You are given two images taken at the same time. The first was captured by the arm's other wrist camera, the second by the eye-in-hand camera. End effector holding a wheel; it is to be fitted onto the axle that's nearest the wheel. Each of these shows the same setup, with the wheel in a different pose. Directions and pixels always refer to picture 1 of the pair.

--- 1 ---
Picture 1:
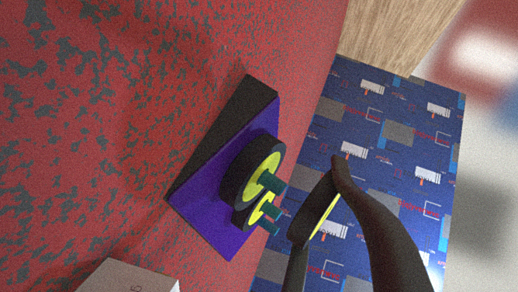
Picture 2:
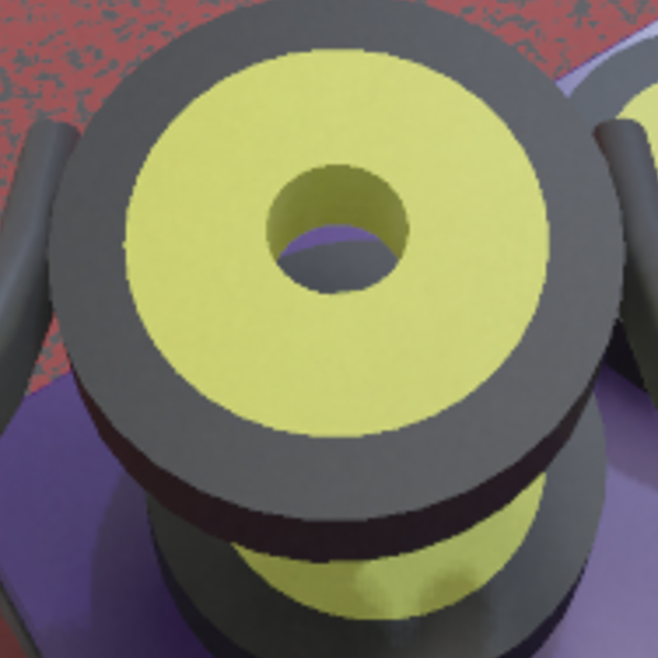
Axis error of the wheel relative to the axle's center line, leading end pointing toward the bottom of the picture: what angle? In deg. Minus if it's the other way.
-1.3
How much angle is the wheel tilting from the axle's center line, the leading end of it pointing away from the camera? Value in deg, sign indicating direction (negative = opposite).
3.7

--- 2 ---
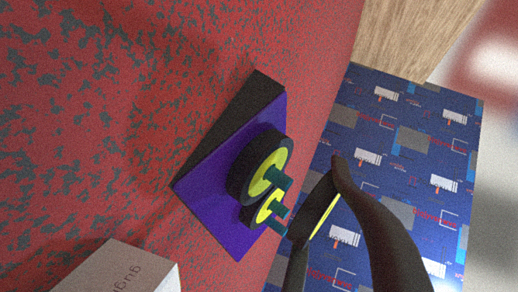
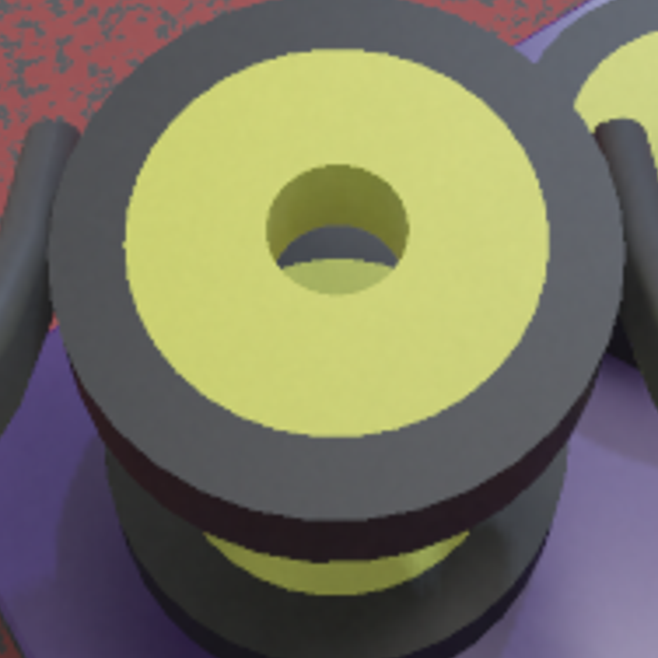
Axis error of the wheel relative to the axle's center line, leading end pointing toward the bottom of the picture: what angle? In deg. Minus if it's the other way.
0.0
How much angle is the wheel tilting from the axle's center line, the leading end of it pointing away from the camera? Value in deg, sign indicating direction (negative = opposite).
0.0
